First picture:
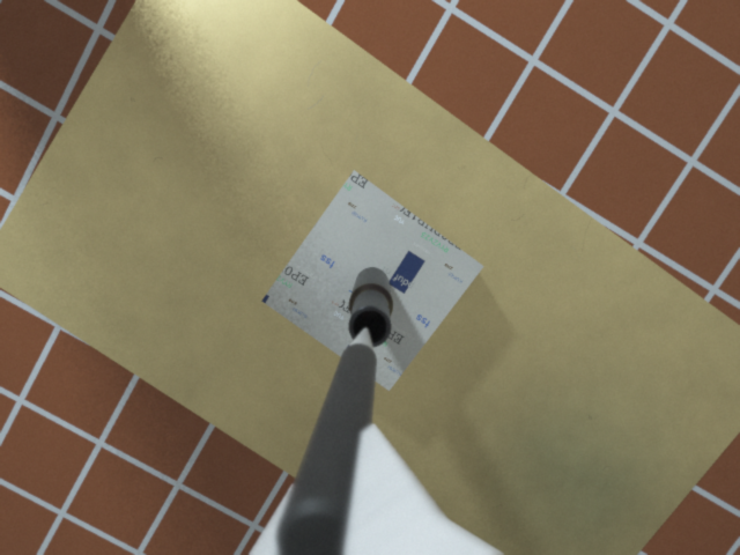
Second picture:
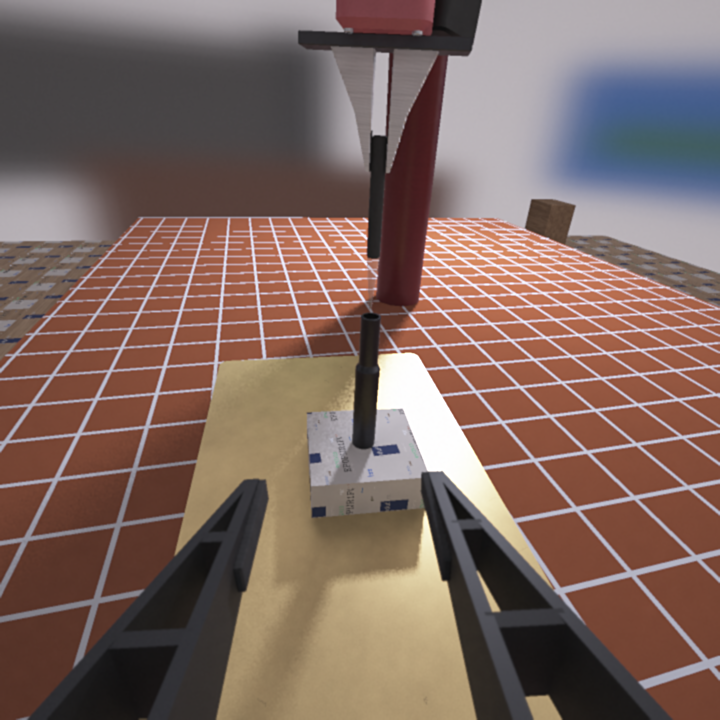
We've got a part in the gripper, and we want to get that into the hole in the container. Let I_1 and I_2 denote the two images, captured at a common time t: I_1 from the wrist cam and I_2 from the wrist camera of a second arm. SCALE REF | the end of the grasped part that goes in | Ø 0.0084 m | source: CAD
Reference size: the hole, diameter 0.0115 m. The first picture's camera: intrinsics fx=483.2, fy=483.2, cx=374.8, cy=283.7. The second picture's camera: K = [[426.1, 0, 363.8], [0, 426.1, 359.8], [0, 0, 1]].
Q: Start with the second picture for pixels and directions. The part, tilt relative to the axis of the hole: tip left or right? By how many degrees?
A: right, 0.2 degrees
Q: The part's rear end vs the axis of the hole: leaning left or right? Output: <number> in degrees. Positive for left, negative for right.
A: 0.2
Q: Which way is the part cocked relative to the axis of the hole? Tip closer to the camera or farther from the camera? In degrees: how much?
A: closer, 1.9 degrees
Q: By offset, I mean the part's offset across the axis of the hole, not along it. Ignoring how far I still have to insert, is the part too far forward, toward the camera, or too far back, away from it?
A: It's too far back.
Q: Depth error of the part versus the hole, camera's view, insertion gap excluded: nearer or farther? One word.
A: farther
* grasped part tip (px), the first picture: (365, 330)
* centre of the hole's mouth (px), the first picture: (369, 327)
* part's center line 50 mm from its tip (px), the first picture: (355, 376)
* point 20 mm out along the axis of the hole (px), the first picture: (369, 341)
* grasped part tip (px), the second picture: (370, 309)
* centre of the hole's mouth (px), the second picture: (371, 316)
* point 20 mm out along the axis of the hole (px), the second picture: (372, 289)
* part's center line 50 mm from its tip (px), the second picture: (374, 236)
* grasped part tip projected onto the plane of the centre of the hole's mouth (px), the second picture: (369, 315)
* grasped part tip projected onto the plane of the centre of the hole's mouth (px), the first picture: (365, 327)
